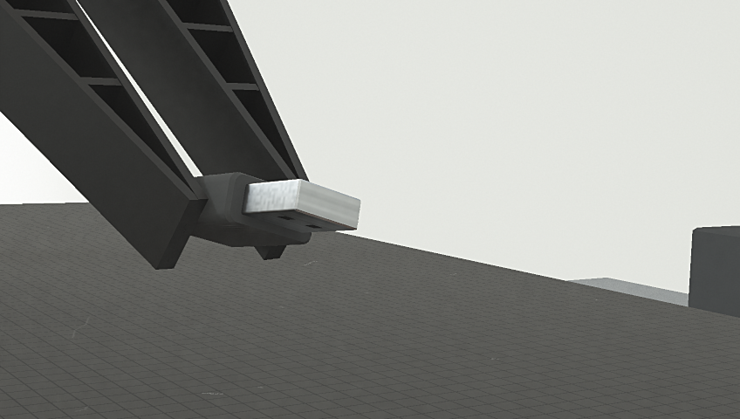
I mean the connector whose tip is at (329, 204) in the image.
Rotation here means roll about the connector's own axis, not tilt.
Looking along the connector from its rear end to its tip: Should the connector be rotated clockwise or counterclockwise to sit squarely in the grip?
Clockwise

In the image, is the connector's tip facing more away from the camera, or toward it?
Toward

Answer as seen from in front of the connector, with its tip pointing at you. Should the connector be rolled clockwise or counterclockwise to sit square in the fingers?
Counterclockwise

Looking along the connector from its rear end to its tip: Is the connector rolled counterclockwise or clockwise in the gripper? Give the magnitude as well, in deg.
16.3° counterclockwise

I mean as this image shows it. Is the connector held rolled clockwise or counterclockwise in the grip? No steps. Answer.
Clockwise
